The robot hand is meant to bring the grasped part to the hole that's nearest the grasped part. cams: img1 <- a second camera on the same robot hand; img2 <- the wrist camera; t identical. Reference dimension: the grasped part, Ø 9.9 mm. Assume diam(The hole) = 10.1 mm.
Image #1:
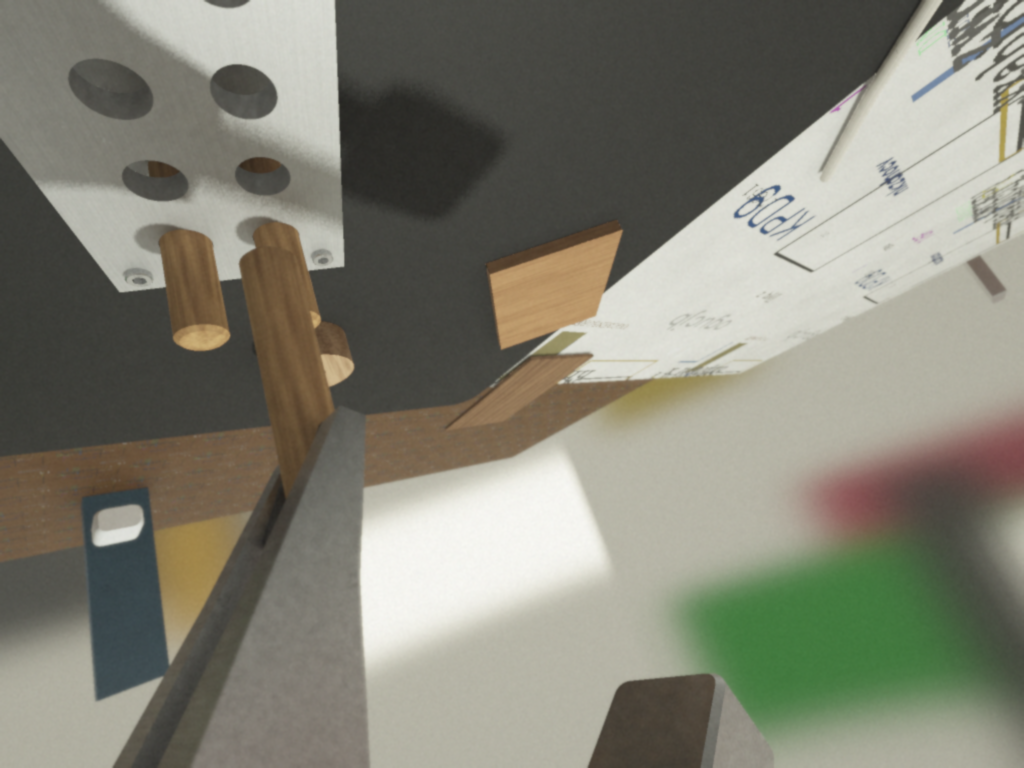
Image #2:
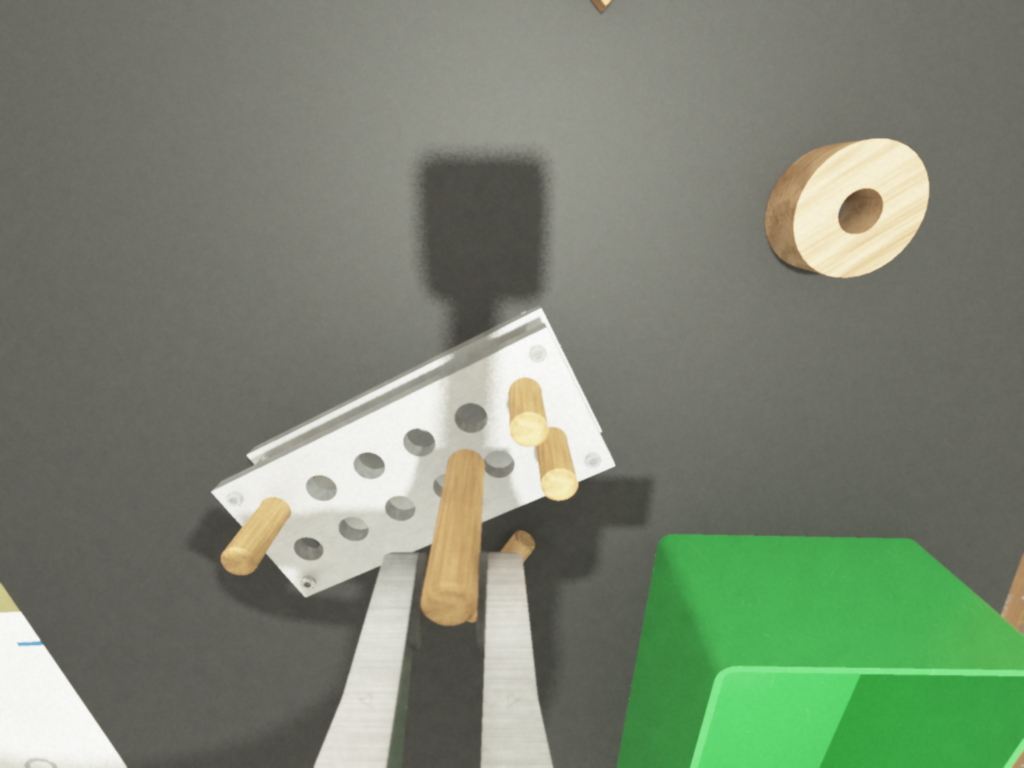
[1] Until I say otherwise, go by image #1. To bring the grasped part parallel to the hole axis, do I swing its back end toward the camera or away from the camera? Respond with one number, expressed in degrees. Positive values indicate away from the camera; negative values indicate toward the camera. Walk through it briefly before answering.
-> Tip at x=268, y=259
30 mm back along its center line: x=301, y=408
If it were straight, that would be at x=302, y=408
The difference has a component of 0.6 px away from the camera
At about 2.18 px/mm, that's 0.6 / 2.18 = 0.3 mm
Its back end leans asin(0.3 / 30) = 1° that way, so its tip points toward the camera
Answer: -1
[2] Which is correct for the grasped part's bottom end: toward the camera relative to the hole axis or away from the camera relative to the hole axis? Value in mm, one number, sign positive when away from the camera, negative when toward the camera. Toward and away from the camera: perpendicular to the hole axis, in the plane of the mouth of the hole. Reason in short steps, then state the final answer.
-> Image #1: tip at x=268, y=259, hole at x=263, y=177
Image #2: tip at x=466, y=463, hole at x=471, y=418
Let g be the gap along the axis, d the offset away from image #1's camera, and s the offset to the right in image #1
s ≈ -2.6 mm
In image #1 it looks 13.9 mm out along the axis: 0.71 g + 0.71 d + 0.01 s = 13.9
In image #2 it looks 12.0 mm out along the axis: 0.45 g - 0.53 d - 0.72 s = 12.0
Solving: g = 20.9 mm, d = -1.3 mm
Answer: -1.3
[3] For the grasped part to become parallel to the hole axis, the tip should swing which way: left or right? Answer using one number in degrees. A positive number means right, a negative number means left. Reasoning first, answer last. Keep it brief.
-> Tip at x=268, y=259
30 mm back along its center line: x=301, y=408
If it were straight, that would be at x=302, y=408
The difference has a component of 0.8 px left
At about 6.57 px/mm, that's 0.8 / 6.57 = 0.1 mm
Its back end leans asin(0.1 / 30) = 0° that way
Answer: 0
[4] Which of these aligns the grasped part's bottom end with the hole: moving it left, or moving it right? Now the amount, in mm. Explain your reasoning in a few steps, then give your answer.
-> Tip at x=268, y=259, hole at x=263, y=177
Gap along the axis ≈ 21.0 mm
Pushed straight in, it lands at x=248, y=172
Its miss has a component of 14.1 px left
Scale that way ≈ 5.53 px/mm
Offset = 14.1 / 5.53 = 2.5 mm
Answer: 2.5 mm right
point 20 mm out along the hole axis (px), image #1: x=283, y=258
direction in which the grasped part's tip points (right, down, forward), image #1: [-0.33, -0.90, 0.29]
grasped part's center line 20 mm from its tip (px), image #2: x=460, y=510
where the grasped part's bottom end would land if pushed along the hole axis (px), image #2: x=471, y=426
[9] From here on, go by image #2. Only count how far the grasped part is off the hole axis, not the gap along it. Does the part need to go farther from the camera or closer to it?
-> Closer to the camera, by 2.8 mm.
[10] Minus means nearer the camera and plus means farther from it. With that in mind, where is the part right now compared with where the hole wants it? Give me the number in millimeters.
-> +2.8 mm
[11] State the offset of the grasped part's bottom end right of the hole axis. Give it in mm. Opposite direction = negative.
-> 0.4
